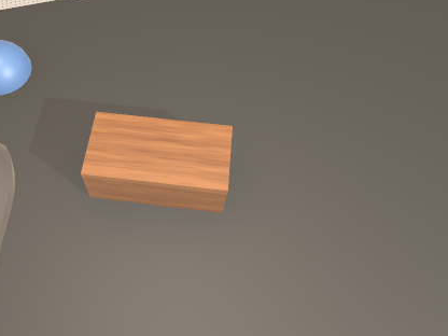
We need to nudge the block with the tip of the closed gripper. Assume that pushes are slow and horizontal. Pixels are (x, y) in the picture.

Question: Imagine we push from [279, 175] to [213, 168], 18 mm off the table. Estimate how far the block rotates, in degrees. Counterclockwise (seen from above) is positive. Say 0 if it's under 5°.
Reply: 0
